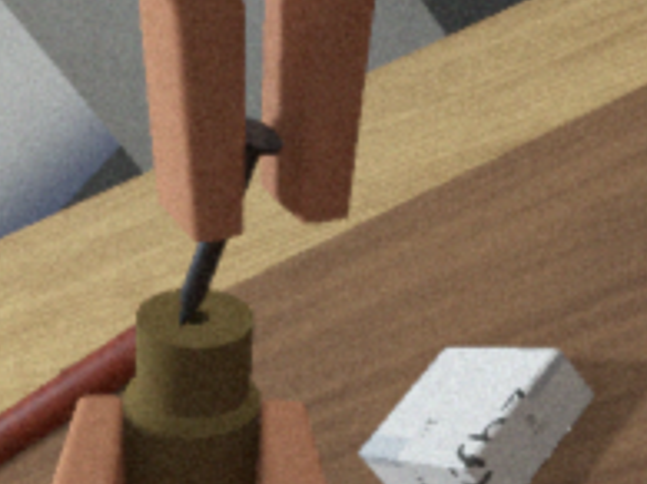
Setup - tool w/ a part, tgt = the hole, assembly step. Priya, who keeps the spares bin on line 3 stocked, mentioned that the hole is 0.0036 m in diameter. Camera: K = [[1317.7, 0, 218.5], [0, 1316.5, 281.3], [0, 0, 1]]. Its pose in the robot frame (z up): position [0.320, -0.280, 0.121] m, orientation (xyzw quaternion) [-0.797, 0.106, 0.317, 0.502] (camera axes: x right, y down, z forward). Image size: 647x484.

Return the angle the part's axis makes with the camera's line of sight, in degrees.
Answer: 57.7°

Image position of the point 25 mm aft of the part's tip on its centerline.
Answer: (245, 154)

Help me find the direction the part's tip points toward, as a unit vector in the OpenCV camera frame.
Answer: [-0.31, 0.81, 0.50]

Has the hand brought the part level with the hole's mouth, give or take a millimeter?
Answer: Yes

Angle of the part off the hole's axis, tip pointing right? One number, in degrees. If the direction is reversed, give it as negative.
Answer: -16.3

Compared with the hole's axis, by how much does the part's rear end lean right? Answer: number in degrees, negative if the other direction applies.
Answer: 16.3

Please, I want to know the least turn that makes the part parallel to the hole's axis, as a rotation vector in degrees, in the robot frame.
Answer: [0, -17, 0]

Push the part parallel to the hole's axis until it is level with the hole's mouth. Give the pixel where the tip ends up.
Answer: (181, 327)

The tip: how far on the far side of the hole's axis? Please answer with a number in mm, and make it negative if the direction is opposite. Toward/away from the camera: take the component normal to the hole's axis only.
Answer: -2.7

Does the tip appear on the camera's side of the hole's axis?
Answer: Yes

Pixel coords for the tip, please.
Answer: (181, 325)

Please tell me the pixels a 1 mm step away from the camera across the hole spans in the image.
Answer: 4.0

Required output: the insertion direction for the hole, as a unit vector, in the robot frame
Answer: [-0.64, 0.00, -0.76]

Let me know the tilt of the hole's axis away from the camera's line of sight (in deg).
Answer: 59.6°

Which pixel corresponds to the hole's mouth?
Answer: (195, 316)

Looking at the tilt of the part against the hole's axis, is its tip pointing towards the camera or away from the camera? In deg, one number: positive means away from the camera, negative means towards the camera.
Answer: 3.0

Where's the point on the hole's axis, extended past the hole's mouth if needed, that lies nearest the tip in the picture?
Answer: (195, 315)
